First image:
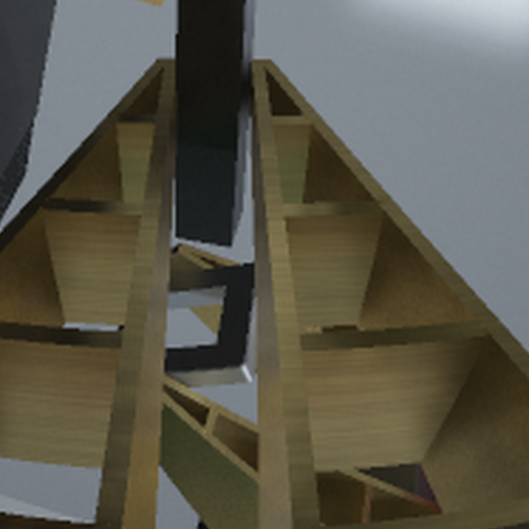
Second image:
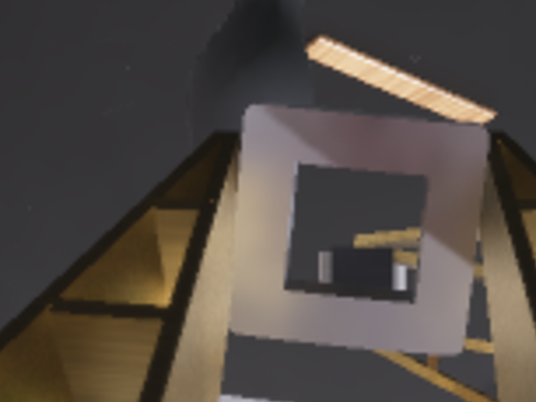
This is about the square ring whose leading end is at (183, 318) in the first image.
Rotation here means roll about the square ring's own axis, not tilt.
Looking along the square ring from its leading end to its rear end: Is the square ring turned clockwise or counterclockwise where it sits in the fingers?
Counterclockwise

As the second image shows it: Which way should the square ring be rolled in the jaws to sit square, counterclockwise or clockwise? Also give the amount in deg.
Counterclockwise, 5.6°

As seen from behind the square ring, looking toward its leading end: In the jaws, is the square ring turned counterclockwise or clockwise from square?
Clockwise

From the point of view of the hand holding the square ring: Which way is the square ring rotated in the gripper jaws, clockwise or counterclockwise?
Clockwise
